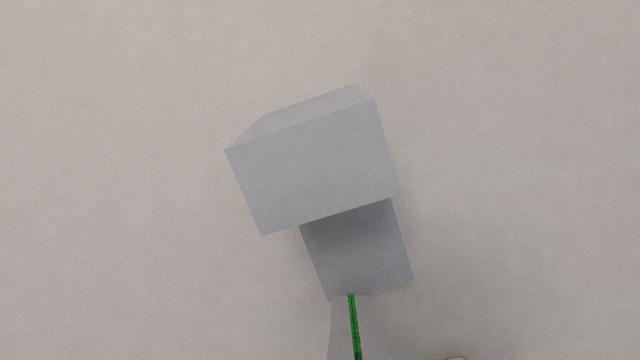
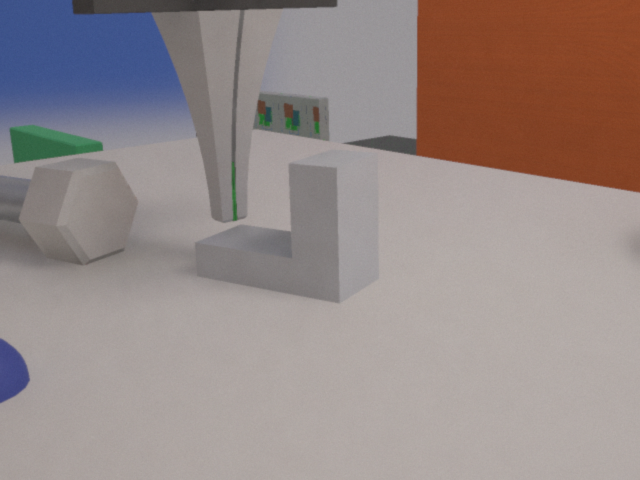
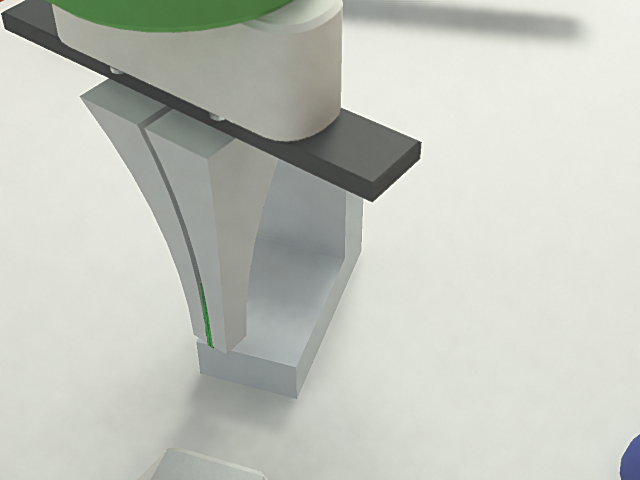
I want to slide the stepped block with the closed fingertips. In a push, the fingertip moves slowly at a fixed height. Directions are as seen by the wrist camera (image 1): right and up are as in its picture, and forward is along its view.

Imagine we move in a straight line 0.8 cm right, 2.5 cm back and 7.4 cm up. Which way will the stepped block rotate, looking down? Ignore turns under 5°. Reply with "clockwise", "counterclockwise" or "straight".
counterclockwise

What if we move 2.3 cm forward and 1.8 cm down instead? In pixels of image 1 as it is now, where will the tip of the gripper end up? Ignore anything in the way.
(345, 325)

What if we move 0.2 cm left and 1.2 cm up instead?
(346, 272)
